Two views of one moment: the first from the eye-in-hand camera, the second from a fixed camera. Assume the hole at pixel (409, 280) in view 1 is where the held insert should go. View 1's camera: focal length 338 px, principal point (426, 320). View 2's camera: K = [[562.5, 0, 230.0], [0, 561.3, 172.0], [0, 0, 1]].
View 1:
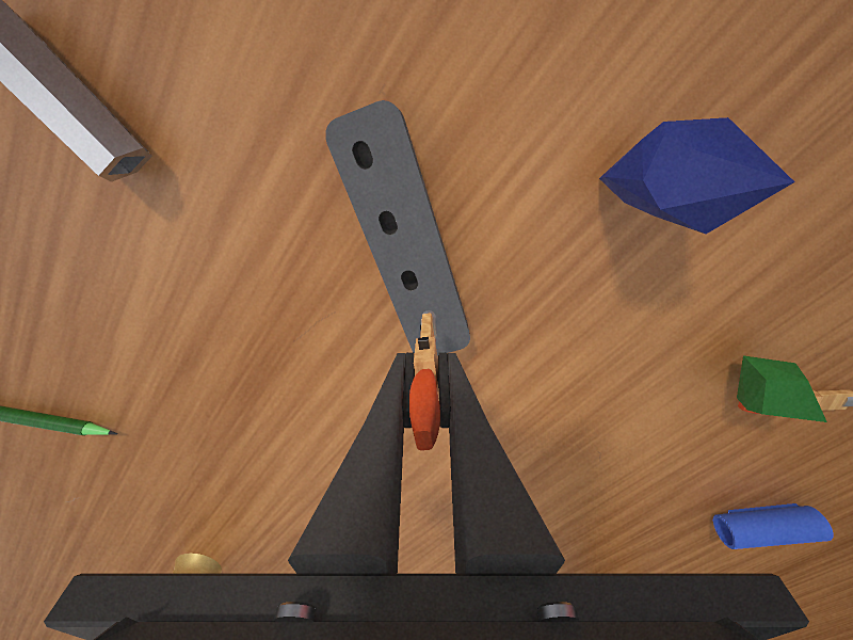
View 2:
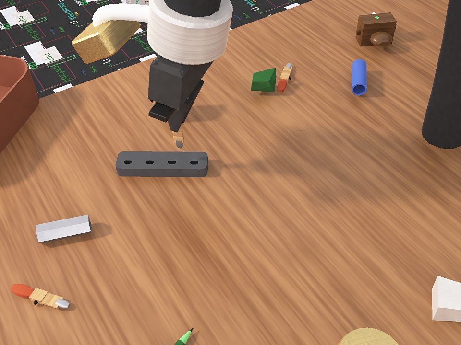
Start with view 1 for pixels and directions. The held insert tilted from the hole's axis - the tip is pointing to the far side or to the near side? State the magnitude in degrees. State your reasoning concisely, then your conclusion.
If it were straight, the held insert would be seen about 27° from end-on
It's seen about 27° from end-on
Its rear end leans 27 - 27 = 0°
Answer: 0°
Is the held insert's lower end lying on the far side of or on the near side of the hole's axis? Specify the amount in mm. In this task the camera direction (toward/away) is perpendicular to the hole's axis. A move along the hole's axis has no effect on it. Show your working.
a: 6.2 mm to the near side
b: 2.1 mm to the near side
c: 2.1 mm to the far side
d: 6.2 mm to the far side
View 1: tip at (429, 316), hole at (409, 280)
View 2: tip at (179, 147), hole at (172, 162)
Let g be the gap along the axis, d the offset away from view 1's camera, and s the offset to the right in view 1
s ≈ 8.7 mm
In view 1 it looks 11.0 mm out along the axis: 0.36 g + 0.93 d - 0.08 s = 11.0
In view 2 it looks 14.2 mm out along the axis: 0.72 g - 0.41 d + 0.56 s = 14.2
Solving: g = 16.5 mm, d = 6.2 mm
Answer: d
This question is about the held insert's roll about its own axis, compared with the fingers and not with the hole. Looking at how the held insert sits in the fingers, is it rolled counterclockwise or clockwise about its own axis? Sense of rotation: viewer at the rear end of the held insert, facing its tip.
Counterclockwise
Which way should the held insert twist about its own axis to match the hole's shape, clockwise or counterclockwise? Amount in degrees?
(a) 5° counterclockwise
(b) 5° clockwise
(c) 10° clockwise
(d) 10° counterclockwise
d
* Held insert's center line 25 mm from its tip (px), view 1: (427, 354)
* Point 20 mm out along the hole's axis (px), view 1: (405, 301)
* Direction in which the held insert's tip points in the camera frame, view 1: [0.03, -0.46, 0.89]
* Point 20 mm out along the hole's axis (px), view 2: (170, 148)
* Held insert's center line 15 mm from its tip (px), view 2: (178, 136)
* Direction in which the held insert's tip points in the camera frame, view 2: [0.03, 0.69, 0.72]
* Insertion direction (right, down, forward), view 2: [0.03, 0.70, 0.71]
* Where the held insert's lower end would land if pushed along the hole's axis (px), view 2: (181, 158)
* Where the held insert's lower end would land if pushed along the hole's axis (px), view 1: (430, 297)
